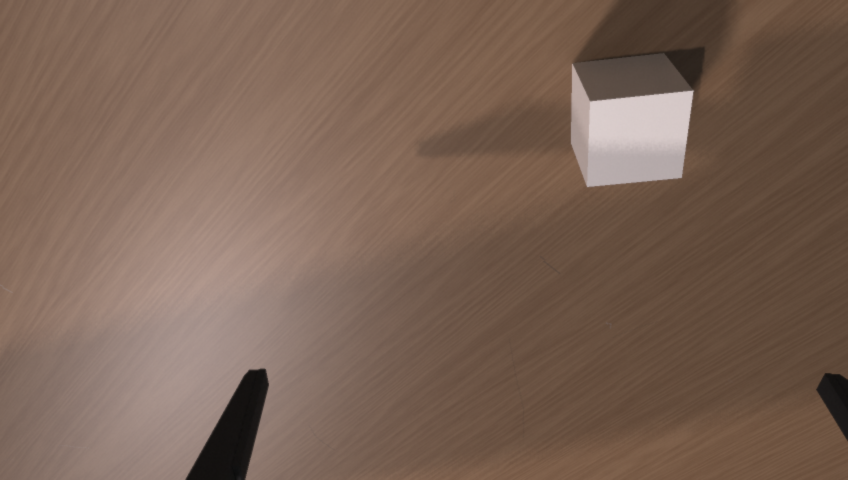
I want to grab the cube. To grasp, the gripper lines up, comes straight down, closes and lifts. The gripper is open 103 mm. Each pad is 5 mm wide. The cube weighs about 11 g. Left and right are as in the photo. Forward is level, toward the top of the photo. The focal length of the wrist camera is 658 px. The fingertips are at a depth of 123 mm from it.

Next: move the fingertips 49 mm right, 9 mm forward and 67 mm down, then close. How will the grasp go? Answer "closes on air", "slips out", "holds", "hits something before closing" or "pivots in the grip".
slips out
